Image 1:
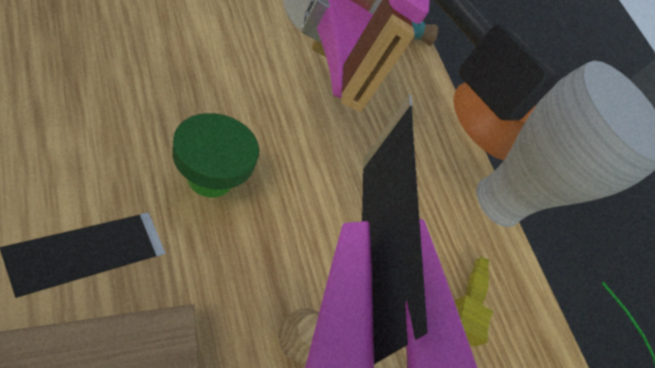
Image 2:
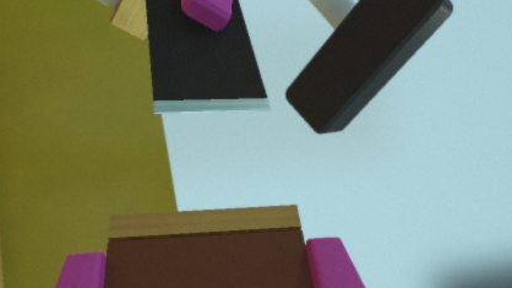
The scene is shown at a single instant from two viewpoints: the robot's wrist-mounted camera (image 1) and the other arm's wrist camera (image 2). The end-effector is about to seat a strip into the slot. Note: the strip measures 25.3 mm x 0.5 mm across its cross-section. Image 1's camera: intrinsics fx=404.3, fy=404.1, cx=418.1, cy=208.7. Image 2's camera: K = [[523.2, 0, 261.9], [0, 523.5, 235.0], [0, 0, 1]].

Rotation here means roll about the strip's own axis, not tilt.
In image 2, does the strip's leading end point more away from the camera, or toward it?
Toward
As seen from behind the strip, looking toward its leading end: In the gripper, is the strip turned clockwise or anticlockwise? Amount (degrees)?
Clockwise, 30 deg
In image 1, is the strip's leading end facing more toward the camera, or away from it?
Away
